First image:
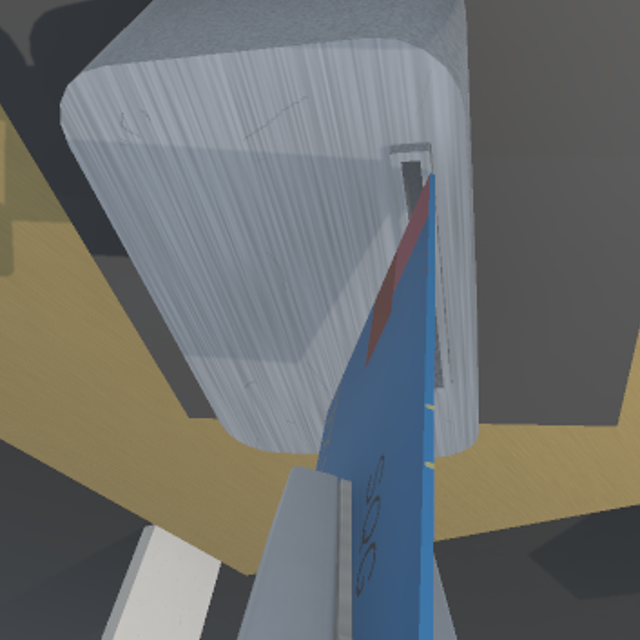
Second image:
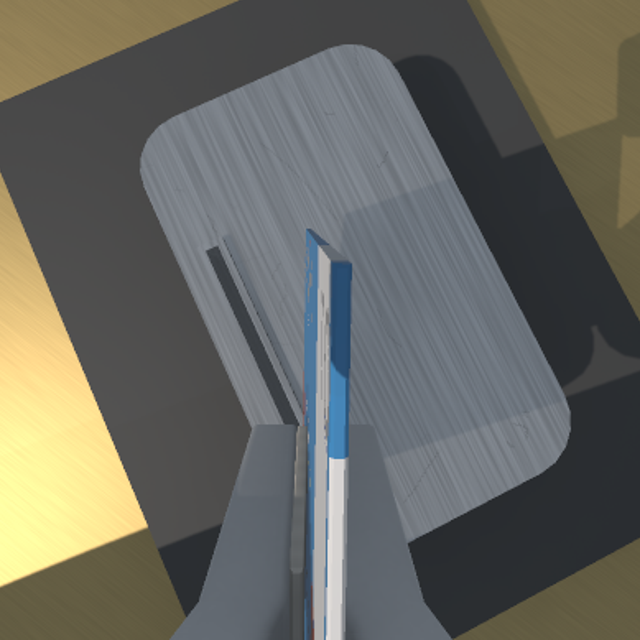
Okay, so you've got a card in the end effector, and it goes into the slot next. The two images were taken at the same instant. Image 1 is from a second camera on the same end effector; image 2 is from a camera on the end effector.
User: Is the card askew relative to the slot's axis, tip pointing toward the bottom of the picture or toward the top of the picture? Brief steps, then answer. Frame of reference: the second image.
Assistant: Tip at (306, 361)
50 mm back along its center line: (312, 475)
If it were straight, that would be at (299, 396)
The difference has a component of 81.1 px toward the bottom of the picture
At about 9.15 px/mm, that's 81.1 / 9.15 = 8.9 mm
Its tail end leans asin(8.9 / 50) = 10° that way, so its tip points toward the top of the picture
Answer: up

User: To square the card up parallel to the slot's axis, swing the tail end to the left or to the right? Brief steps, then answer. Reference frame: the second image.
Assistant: Tip at (306, 361)
50 mm back along its center line: (312, 475)
If it were straight, that would be at (299, 396)
The difference has a component of 14.0 px to the right
At about 8.84 px/mm, that's 14.0 / 8.84 = 1.6 mm
Its tail end leans asin(1.6 / 50) = 2° that way, so its tip points to the left
Answer: left

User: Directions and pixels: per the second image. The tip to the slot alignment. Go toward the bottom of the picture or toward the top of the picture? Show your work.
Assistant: Tip at (306, 361), slot at (265, 366)
Gap along the axis ≈ 5.8 mm
Pushed straight in, it lands at (306, 359)
Its miss has a component of 6.8 px toward the top of the picture
Scale that way ≈ 4.78 px/mm
Offset = 6.8 / 4.78 = 1.4 mm
Answer: down

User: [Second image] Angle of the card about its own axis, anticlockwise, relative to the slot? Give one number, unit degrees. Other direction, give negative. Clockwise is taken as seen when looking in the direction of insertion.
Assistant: -26

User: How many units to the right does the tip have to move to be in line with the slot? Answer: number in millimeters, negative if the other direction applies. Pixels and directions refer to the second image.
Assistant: -8.8

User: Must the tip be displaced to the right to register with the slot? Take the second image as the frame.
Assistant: no
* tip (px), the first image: (374, 308)
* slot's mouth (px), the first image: (426, 294)
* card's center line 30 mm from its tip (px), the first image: (354, 442)
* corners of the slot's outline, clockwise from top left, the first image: (400, 161), (420, 160), (444, 388), (430, 388)
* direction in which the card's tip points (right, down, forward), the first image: [0.10, -0.55, 0.83]
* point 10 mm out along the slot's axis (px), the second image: (260, 370)
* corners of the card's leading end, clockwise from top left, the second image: (305, 235), (310, 235), (306, 484), (302, 484)
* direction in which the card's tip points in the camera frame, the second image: [-0.06, -0.05, 1.00]
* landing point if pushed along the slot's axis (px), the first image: (377, 285)

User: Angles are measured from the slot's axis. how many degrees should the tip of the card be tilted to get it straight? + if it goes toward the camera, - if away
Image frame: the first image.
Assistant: +10°

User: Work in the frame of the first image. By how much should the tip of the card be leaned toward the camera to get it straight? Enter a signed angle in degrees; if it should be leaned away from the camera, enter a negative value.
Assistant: 10°
